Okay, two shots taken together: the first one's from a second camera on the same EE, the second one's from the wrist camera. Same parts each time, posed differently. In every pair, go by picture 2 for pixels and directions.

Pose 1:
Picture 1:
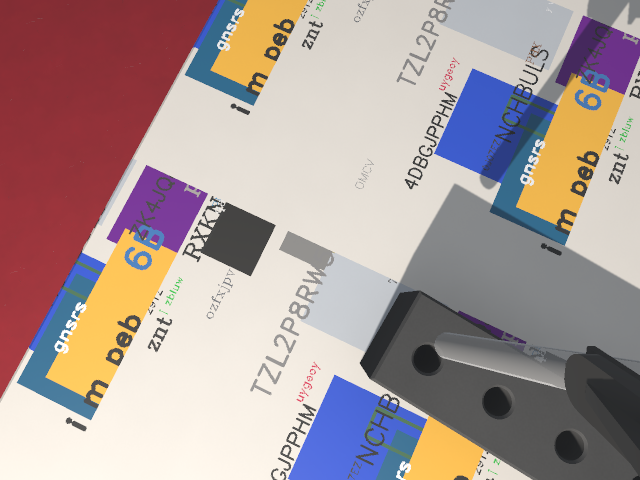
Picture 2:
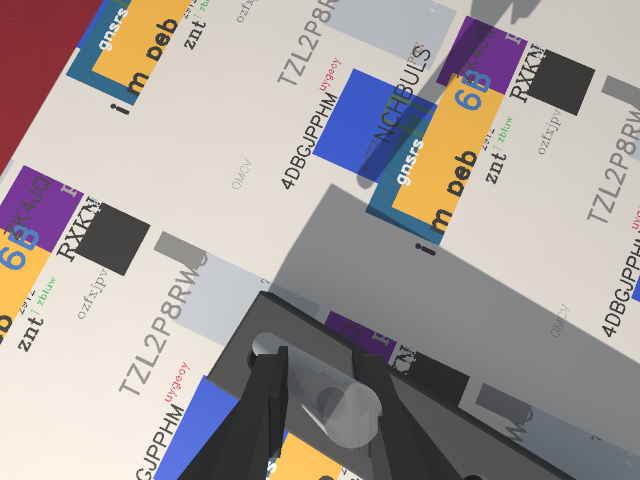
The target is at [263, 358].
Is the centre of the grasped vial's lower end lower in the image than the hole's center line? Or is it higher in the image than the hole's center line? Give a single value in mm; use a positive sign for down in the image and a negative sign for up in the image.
-6.4
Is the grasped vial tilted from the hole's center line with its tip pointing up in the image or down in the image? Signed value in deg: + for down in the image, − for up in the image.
-0.8
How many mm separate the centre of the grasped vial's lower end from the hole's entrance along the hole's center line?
15.3 mm

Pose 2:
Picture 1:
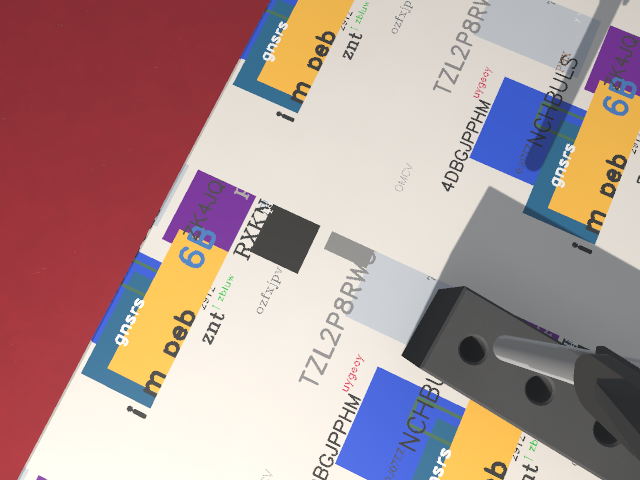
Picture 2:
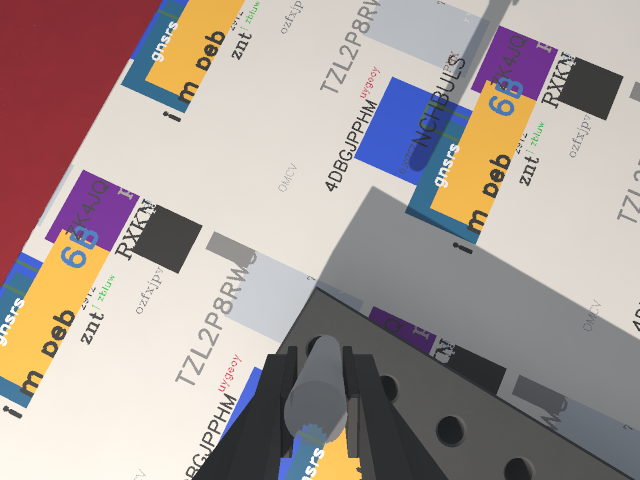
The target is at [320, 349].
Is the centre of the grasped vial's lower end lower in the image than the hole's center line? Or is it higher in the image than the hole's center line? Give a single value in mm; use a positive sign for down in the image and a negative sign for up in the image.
-3.1
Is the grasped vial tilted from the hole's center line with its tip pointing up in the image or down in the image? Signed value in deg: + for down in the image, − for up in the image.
0.1
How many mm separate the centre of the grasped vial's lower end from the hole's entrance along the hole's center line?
25.6 mm

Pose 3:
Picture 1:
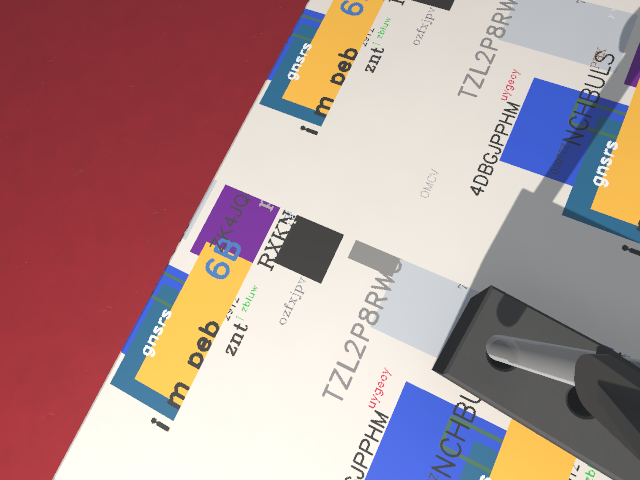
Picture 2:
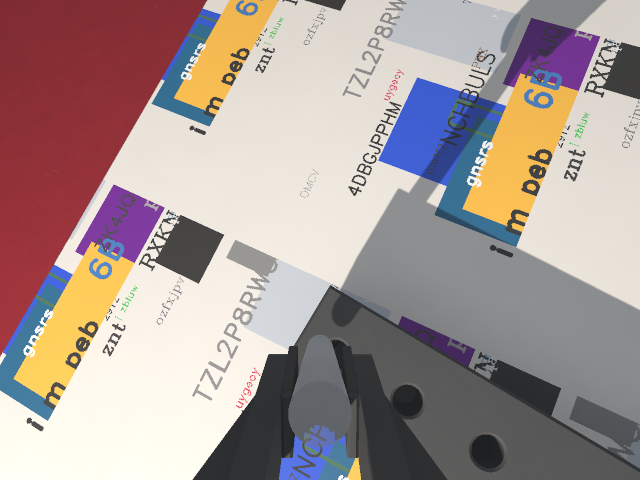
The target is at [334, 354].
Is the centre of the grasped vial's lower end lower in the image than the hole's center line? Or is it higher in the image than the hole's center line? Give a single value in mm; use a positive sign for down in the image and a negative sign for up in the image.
-2.3
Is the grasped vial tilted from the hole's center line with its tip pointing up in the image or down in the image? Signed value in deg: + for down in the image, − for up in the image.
-6.0
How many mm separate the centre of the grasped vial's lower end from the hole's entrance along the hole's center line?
9.7 mm

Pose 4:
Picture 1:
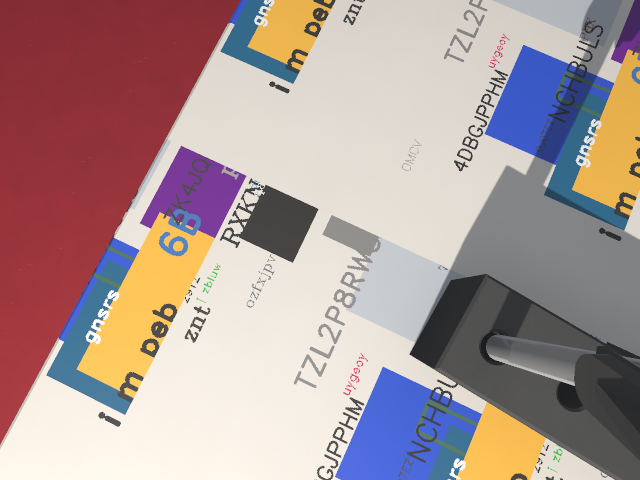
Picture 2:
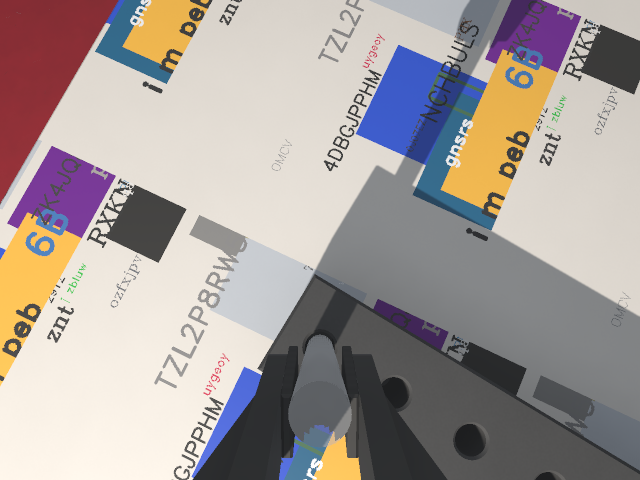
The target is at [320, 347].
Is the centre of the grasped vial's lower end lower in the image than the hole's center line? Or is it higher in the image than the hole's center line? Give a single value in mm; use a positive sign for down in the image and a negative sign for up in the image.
0.0
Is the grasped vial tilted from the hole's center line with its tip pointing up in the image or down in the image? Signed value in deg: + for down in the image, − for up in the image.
0.0
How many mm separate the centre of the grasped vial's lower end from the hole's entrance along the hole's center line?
0.7 mm

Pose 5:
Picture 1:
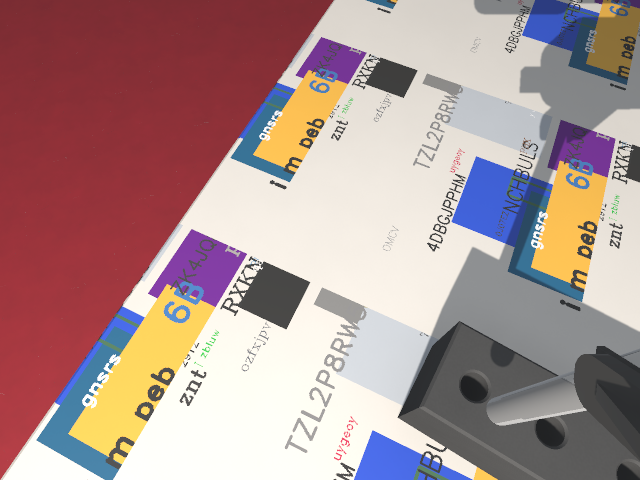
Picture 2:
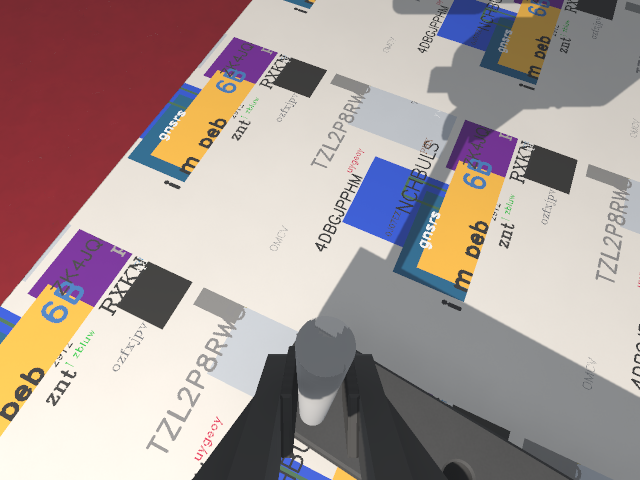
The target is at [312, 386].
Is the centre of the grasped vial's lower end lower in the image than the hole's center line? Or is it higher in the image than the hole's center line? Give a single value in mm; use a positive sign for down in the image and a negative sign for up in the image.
10.4
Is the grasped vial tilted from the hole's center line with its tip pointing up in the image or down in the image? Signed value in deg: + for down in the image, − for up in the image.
0.3
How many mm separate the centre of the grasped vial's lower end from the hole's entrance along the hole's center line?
17.6 mm

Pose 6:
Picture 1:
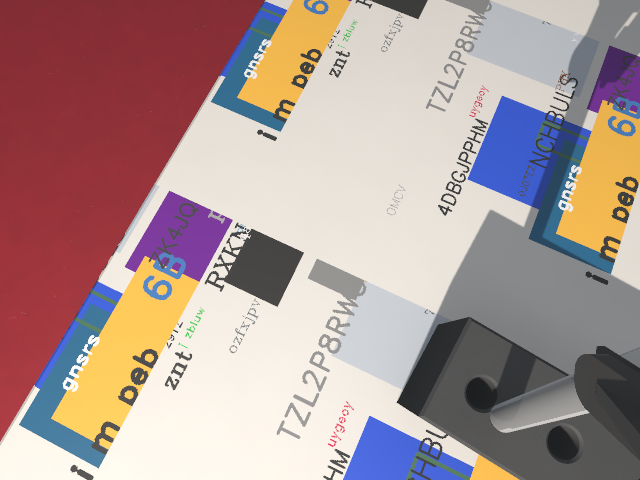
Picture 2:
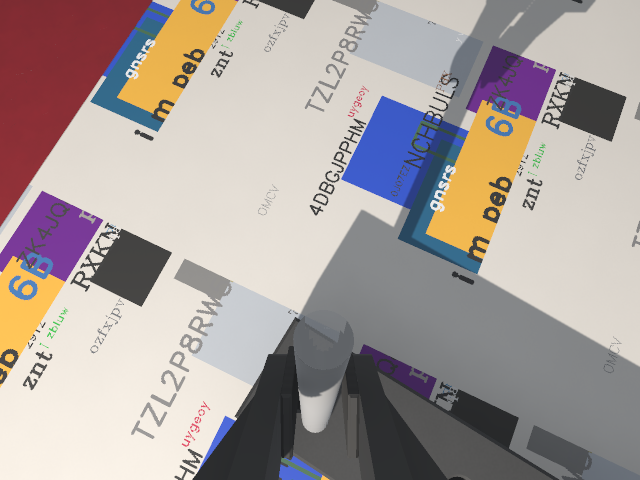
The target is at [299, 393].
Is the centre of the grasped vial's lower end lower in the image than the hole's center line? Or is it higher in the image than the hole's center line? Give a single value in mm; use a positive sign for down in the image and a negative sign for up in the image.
7.6
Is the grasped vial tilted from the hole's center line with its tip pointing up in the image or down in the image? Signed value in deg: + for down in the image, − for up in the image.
14.1
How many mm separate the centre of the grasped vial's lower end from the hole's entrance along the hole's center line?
1.4 mm
